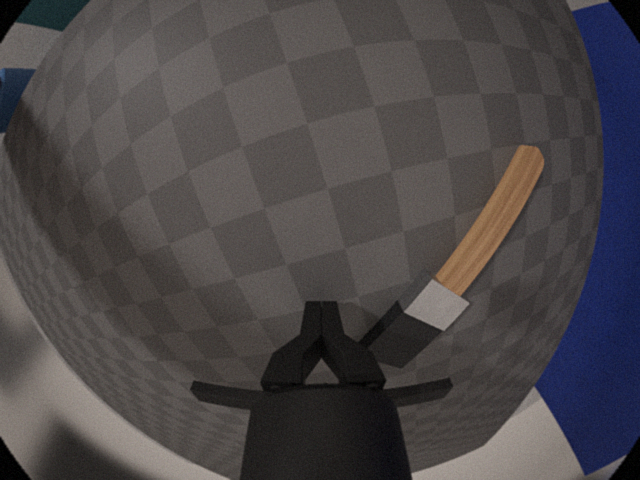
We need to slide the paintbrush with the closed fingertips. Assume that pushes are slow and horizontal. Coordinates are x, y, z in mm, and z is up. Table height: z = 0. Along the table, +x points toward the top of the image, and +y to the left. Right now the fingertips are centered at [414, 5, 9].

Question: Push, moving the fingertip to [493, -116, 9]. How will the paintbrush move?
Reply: It slides, and turns clockwise by about 10° (seen from above).
